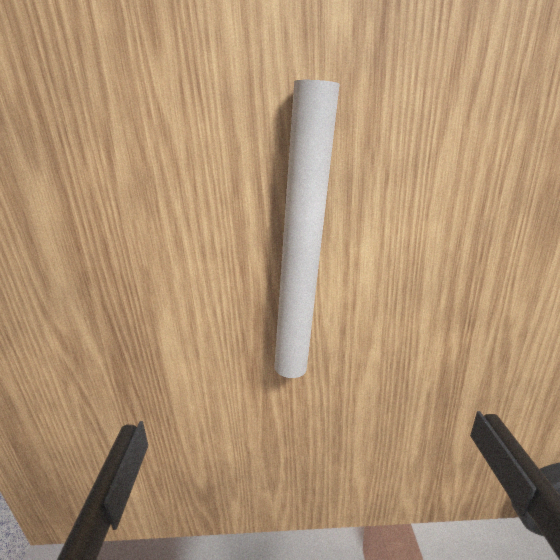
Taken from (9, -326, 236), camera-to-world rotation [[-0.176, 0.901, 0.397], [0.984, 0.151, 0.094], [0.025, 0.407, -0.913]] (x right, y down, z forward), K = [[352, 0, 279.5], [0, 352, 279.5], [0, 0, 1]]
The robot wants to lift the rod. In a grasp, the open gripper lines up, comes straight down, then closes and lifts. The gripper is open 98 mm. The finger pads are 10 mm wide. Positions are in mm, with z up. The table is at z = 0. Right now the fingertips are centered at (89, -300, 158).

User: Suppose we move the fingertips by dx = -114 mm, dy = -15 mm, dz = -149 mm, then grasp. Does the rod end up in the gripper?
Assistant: No.

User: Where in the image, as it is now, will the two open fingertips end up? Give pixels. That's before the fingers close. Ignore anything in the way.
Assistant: (209, 62) and (386, 60)

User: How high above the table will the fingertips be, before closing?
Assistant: 9 mm

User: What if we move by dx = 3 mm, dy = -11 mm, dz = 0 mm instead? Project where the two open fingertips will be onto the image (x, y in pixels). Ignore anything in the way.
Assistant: (108, 437) and (434, 427)

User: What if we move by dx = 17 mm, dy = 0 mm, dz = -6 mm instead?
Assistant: (150, 455) and (443, 446)
